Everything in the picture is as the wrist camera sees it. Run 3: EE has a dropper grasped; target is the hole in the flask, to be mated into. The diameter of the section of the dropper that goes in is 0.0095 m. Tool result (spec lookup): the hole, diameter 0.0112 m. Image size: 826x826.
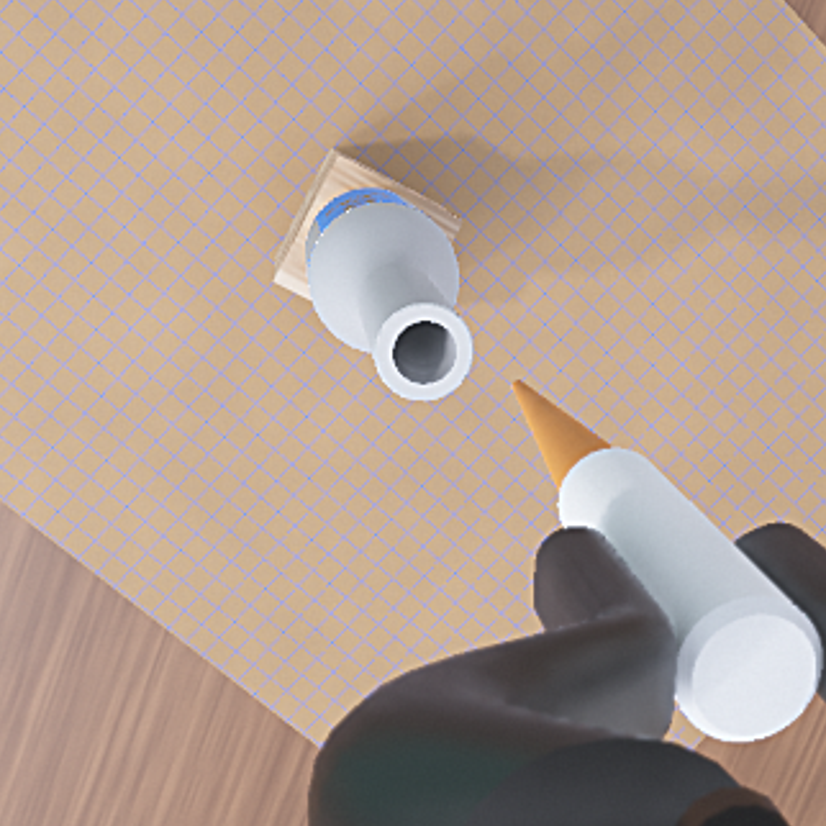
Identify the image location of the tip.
(518, 386)
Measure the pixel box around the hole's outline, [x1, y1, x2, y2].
[392, 320, 456, 384]
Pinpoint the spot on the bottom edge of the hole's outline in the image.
(425, 384)
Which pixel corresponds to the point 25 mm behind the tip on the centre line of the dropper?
(557, 433)
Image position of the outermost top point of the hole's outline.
(424, 320)
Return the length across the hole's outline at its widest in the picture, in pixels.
65
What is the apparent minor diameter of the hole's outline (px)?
63
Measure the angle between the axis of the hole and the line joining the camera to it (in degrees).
14
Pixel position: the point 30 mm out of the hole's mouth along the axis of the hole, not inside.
(449, 397)
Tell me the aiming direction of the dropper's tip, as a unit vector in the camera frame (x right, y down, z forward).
[-0.15, -0.17, 0.97]
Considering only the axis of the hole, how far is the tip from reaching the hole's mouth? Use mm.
Can't tell exactly when looking along the axis: about 12 to 32 mm. A look from the side would settle it.
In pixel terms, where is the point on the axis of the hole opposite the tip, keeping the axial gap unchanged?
(444, 388)
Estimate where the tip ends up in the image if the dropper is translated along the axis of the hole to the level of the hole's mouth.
(489, 350)
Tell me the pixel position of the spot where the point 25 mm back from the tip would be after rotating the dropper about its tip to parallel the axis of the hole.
(557, 433)
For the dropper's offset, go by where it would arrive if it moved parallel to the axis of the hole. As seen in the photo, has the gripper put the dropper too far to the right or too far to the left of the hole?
It has put it too far to the right.
